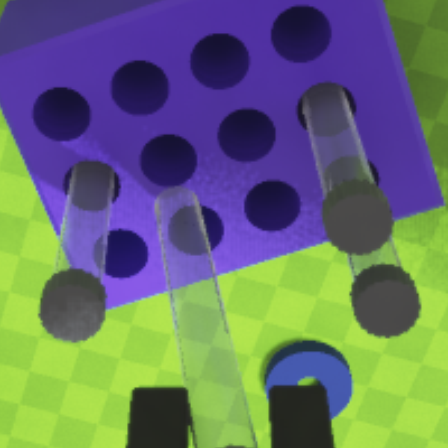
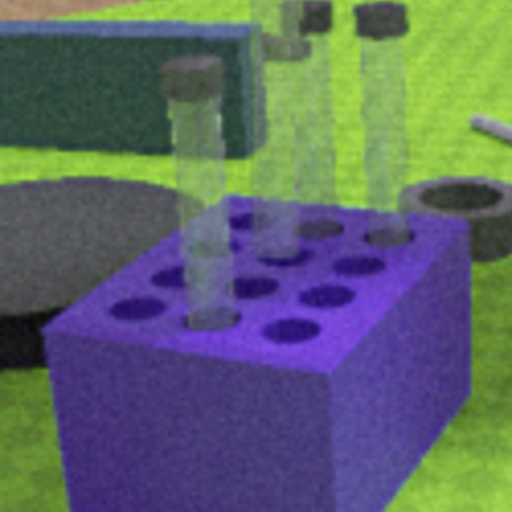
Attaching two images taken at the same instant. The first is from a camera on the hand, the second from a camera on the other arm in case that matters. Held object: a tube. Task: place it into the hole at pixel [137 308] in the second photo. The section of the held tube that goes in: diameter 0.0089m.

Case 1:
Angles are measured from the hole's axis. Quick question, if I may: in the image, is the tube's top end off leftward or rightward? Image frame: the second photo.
It is off 4° rightward.
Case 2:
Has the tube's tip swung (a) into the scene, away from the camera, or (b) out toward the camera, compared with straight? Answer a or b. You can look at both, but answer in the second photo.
b
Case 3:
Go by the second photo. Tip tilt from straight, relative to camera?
3° toward the camera.
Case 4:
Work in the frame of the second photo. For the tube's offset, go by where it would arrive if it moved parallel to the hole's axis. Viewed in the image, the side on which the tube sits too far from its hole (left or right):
Right
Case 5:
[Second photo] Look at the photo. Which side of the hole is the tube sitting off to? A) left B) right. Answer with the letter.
B
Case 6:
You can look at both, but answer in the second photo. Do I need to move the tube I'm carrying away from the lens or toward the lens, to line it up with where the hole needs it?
I need to move it toward the lens.
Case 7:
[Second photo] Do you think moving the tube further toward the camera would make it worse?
No
